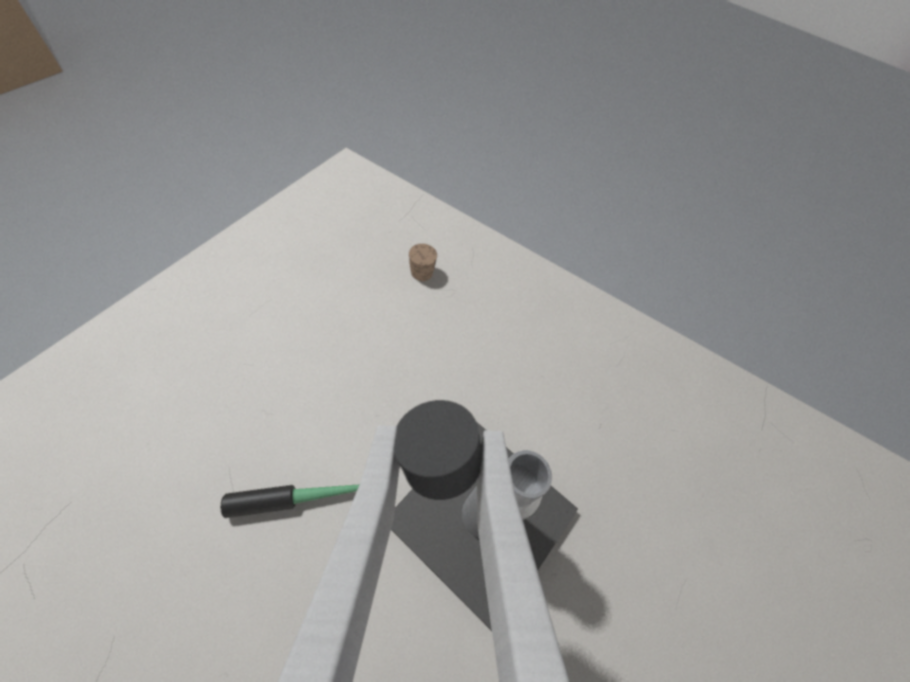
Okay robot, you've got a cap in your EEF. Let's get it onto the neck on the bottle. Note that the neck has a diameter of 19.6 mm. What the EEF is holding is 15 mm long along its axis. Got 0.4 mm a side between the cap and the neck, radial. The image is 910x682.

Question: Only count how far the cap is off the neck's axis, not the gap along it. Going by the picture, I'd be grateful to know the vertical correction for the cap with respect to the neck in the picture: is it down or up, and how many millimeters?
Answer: Up, 8.6 mm
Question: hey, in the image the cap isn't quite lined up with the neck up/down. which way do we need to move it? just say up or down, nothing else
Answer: up
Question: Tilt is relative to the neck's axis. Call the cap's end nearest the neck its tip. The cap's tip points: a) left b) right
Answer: b
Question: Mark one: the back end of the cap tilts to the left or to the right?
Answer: left
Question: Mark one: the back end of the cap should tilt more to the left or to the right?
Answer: right
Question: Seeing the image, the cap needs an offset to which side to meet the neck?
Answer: The right
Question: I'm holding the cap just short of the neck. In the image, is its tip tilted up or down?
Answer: Down
